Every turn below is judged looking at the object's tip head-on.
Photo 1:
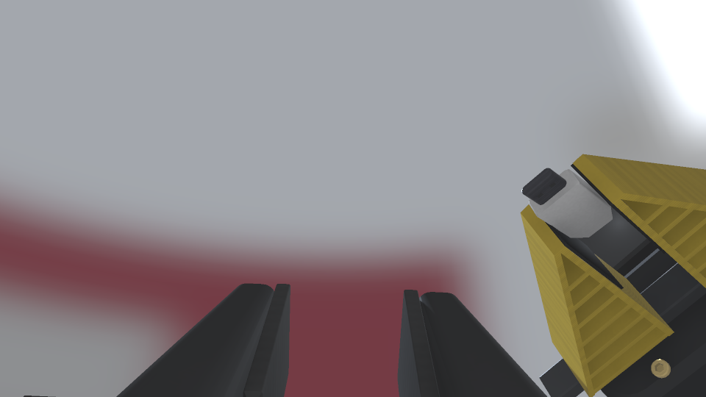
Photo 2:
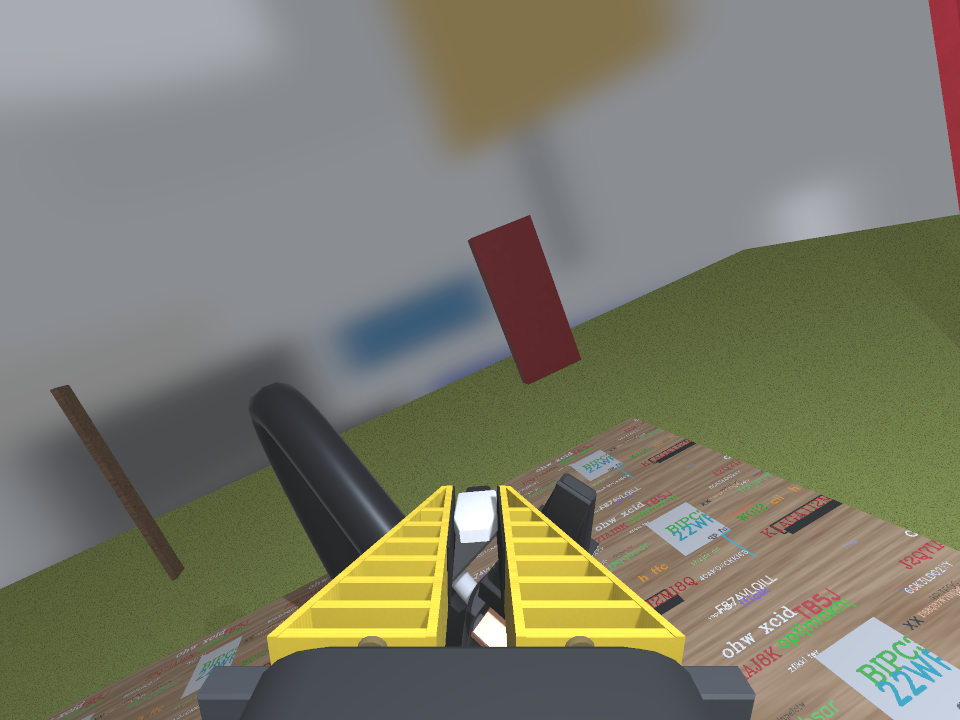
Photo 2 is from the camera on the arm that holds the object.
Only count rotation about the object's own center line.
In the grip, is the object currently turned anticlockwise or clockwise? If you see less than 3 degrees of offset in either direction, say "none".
Clockwise
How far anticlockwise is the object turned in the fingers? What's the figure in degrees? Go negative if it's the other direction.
-6
